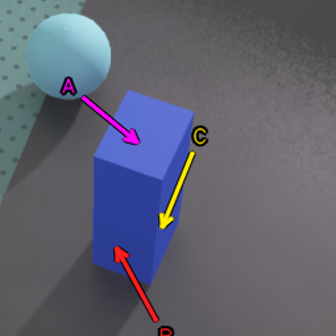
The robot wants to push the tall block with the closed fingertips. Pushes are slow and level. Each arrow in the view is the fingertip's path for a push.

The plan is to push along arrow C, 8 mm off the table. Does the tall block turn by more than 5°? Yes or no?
Yes

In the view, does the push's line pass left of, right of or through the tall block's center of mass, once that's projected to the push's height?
Right of it

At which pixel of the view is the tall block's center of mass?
(140, 192)

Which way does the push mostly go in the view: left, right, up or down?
down

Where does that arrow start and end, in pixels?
From (192, 153) to (162, 226)
